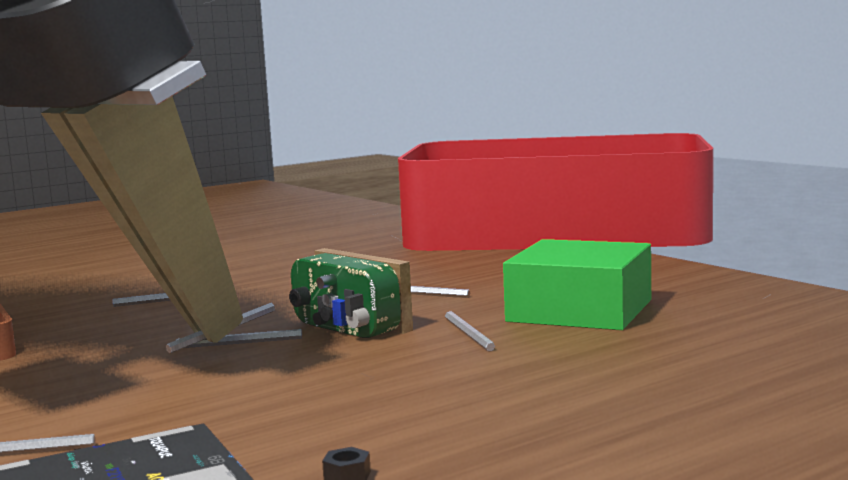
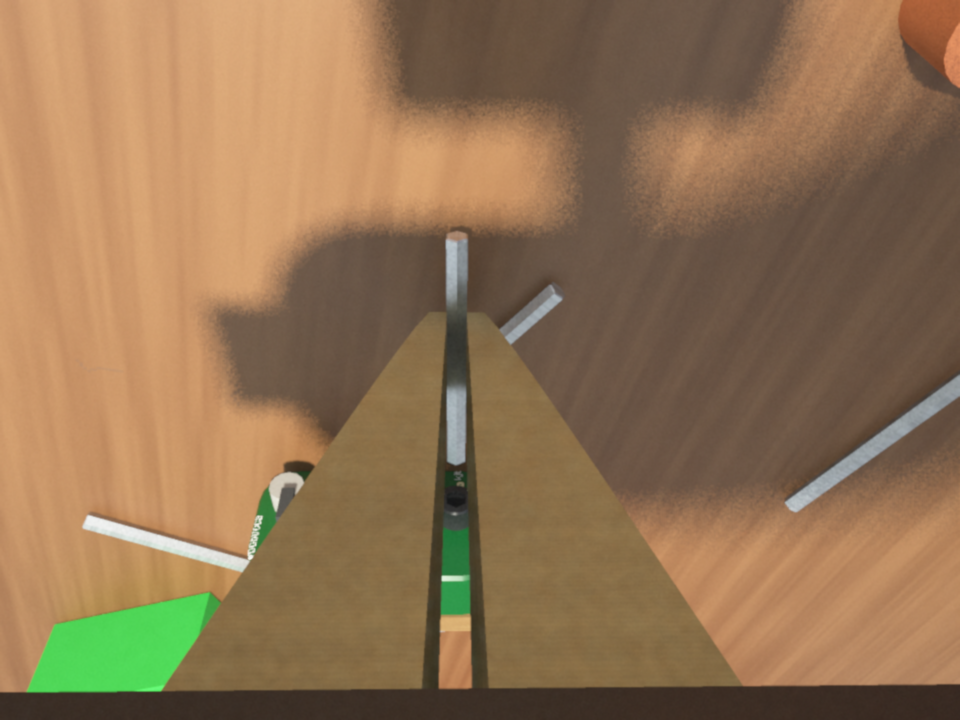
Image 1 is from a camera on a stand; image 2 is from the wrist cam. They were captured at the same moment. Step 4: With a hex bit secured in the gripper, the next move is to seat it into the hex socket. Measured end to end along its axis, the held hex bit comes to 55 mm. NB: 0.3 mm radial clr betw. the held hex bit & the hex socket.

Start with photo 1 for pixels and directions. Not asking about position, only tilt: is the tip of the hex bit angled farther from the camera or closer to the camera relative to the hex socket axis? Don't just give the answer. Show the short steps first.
If it were straight, the hex bit would be seen about 55° from end-on
It's seen about 57° from end-on
Its back end leans 57 - 55 = 2° farther from the camera, so its tip points closer to the camera
Answer: closer

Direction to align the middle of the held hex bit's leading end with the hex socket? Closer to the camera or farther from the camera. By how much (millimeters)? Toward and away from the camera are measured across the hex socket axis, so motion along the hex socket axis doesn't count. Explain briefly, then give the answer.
Photo 1: tip at (272, 307), hex socket at (294, 298)
Photo 2: tip at (456, 458), hex socket at (456, 498)
Let g be the gap along the axis, d the offset away from photo 1's camera, and s the offset downward in photo 1
s ≈ 1.3 mm
In photo 1 it looks 10.3 mm out along the axis: 0.8 g + 0.59 d = 10.3
In photo 2 it looks 0.0 mm across the axis (right is positive): 0.96 d - 0.29 s = 0.0
Solving: g = 12.6 mm, d = 0.4 mm
Answer: closer, 0.4 mm
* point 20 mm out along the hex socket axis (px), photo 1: (259, 307)
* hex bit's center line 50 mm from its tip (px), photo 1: (178, 344)
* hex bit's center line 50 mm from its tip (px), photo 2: (456, 259)
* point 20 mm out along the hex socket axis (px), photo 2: (456, 440)
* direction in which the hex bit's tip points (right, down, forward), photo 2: [-0.02, 0.81, 0.59]
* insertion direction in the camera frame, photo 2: [-0.02, 0.74, 0.67]
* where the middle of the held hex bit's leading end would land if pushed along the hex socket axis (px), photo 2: (456, 494)
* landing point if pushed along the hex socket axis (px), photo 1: (294, 301)

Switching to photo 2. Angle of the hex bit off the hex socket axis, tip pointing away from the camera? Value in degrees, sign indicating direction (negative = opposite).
-6
